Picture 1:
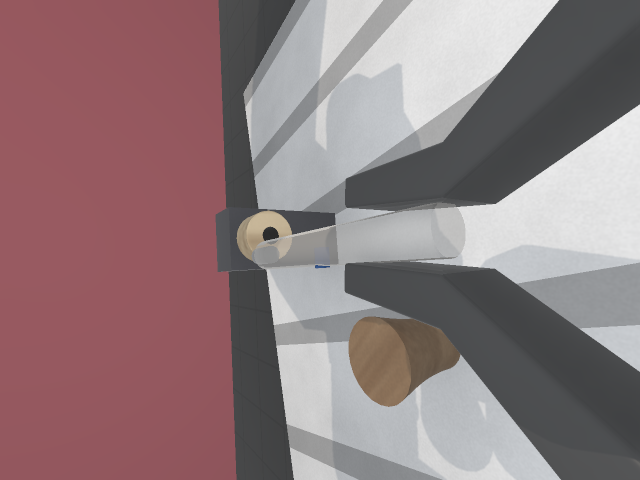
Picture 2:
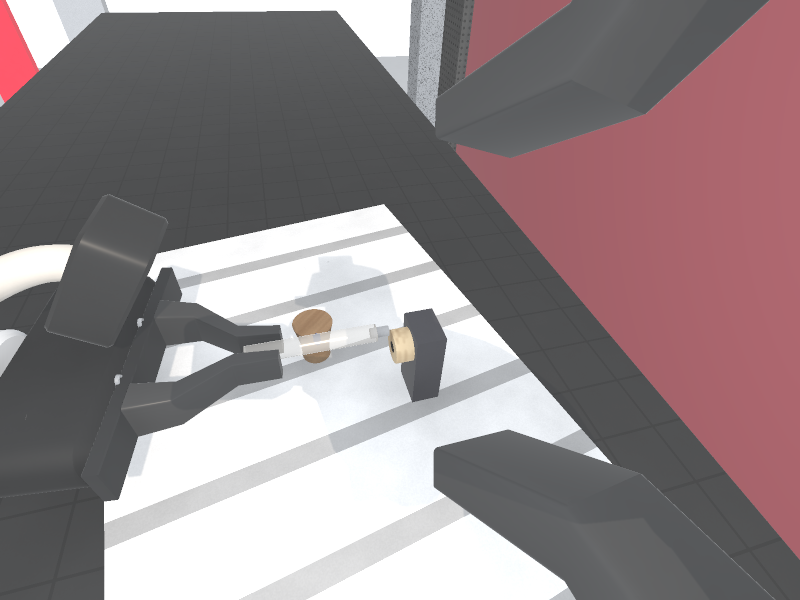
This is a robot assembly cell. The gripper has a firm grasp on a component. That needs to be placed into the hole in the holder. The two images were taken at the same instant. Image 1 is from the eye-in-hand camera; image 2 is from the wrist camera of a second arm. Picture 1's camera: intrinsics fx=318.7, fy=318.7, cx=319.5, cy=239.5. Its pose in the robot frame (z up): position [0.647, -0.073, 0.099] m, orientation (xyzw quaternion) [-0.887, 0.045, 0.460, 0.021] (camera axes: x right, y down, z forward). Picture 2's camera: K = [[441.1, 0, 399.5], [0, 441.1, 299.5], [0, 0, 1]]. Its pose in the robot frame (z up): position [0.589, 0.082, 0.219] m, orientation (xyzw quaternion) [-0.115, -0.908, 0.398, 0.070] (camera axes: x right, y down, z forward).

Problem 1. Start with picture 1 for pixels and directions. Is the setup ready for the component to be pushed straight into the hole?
No. Shift the component 6.1 mm toward the top of the picture and 6.2 mm to the far side. Then guide it straight in.
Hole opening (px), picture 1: [270, 235]
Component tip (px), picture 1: [258, 256]
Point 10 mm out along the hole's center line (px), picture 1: [284, 231]
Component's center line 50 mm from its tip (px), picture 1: [359, 242]
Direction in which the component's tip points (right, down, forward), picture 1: [-0.57, 0.10, 0.81]
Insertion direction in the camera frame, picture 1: [-0.57, 0.11, 0.81]
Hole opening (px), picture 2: [392, 346]
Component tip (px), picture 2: [388, 330]
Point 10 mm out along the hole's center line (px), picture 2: [373, 350]
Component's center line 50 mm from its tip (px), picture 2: [289, 347]
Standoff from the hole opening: 0.2 mm
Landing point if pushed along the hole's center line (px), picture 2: [388, 330]
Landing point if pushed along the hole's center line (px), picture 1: [258, 256]
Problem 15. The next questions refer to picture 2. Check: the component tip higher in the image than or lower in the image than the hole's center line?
Higher
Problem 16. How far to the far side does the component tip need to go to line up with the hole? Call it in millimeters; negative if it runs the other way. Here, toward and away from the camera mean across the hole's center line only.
-1.0
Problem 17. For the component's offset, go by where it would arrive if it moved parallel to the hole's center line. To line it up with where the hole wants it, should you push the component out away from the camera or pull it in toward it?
Pull in
